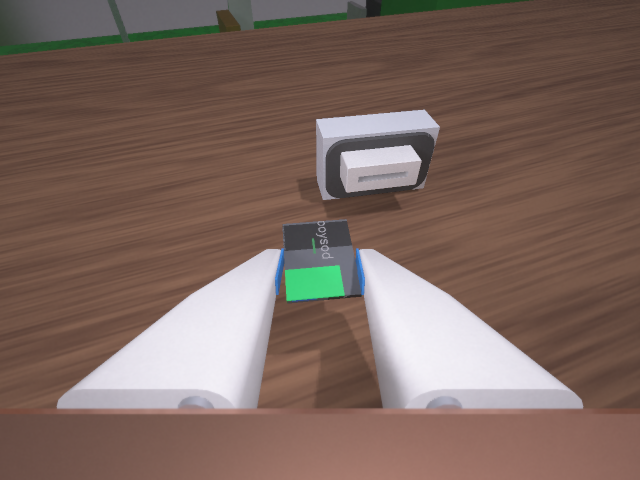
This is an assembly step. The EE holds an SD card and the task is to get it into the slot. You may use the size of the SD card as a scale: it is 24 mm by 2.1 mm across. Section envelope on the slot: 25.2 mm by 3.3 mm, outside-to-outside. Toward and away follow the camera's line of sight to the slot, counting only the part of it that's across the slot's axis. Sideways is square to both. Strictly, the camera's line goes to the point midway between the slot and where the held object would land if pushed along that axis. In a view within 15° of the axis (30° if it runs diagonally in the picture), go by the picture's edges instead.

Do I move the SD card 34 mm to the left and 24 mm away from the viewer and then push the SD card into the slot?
Not yet. That move goes the wrong way. Tilt the SD card's back end 5.8° to the right and 4.1° toward the viewer, pivoting on its leading end. Shift the SD card 34 mm to the right and 24 mm away from the viewer. Then guide it straight in.
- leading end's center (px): (314, 223)
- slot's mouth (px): (383, 176)
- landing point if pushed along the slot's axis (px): (300, 167)
